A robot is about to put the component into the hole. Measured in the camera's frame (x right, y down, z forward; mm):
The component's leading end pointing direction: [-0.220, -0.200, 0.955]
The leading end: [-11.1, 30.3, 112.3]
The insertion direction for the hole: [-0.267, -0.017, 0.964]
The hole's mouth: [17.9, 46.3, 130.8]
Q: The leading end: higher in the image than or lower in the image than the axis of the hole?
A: higher
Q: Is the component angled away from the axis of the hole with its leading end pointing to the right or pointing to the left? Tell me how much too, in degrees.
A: right, 2 degrees
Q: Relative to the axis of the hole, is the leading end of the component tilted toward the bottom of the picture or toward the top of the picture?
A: up
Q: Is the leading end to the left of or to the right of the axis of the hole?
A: left
